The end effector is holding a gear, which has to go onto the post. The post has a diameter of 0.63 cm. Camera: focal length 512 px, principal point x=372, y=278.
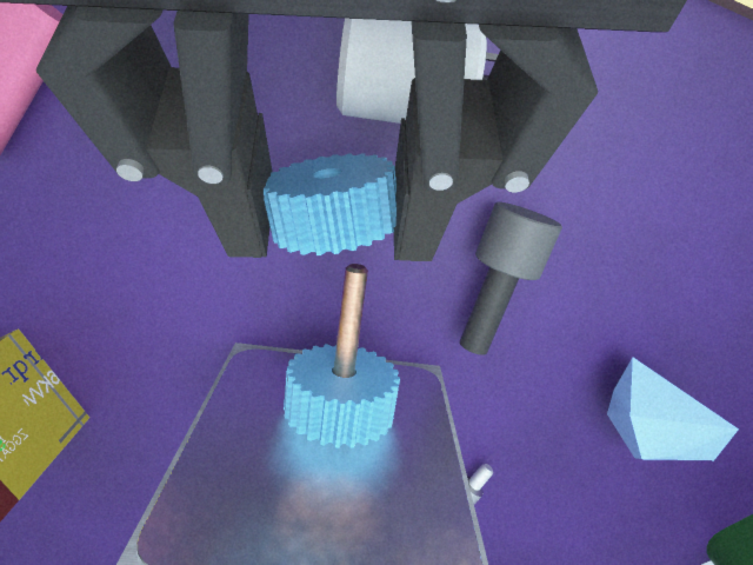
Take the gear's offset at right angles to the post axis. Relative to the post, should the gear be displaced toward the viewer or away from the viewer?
Away from the viewer
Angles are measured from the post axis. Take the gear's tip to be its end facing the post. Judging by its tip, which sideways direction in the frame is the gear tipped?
Right
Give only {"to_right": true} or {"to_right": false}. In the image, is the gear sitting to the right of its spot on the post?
{"to_right": false}
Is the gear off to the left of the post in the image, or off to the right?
It's off to the left.
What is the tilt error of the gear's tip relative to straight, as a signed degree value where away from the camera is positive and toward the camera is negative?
+8°
